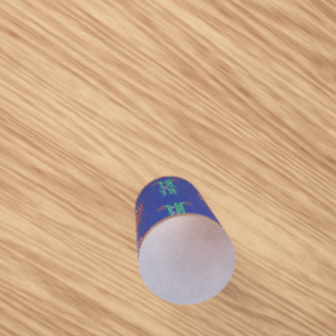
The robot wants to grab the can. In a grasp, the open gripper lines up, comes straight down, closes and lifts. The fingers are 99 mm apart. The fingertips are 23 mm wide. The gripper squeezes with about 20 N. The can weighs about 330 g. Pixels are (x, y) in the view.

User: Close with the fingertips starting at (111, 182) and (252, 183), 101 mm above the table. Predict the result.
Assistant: The fingers miss it, and close on air.
